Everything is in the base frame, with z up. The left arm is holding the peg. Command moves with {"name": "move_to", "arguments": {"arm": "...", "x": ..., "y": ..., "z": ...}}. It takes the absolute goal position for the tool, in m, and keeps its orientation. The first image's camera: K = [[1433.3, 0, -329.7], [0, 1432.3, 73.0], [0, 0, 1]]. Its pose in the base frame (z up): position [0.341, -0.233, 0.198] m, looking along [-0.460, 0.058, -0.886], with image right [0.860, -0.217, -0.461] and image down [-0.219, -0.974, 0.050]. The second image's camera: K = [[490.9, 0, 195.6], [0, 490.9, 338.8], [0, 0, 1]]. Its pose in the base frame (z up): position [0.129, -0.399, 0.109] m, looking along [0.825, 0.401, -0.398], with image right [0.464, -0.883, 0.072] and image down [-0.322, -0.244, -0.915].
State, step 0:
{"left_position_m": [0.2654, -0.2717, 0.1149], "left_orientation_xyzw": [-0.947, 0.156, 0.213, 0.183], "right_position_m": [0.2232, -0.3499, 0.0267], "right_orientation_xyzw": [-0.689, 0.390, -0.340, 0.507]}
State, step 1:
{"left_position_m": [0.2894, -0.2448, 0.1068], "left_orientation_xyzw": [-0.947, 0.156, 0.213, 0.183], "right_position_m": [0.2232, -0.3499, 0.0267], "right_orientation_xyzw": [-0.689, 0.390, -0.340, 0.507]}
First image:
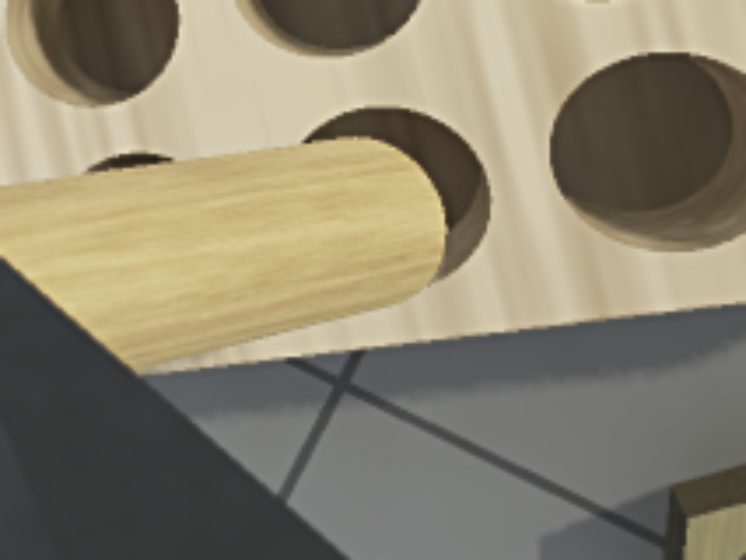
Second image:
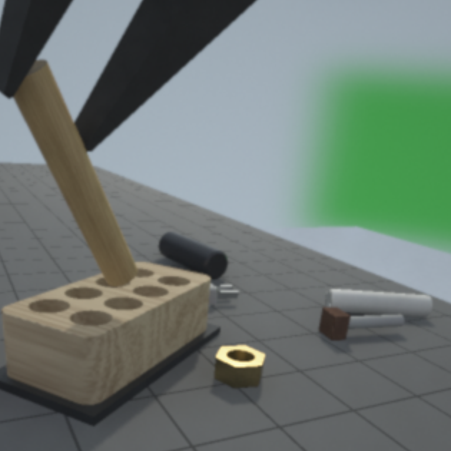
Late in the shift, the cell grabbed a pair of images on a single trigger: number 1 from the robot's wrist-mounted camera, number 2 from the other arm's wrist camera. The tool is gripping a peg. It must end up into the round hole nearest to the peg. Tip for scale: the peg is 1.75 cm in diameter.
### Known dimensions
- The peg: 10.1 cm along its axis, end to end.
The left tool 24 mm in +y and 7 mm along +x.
{"name": "move_to", "arguments": {"arm": "left", "x": 0.2964, "y": -0.2208, "z": 0.1068}}

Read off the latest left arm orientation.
[-0.947, 0.156, 0.213, 0.183]
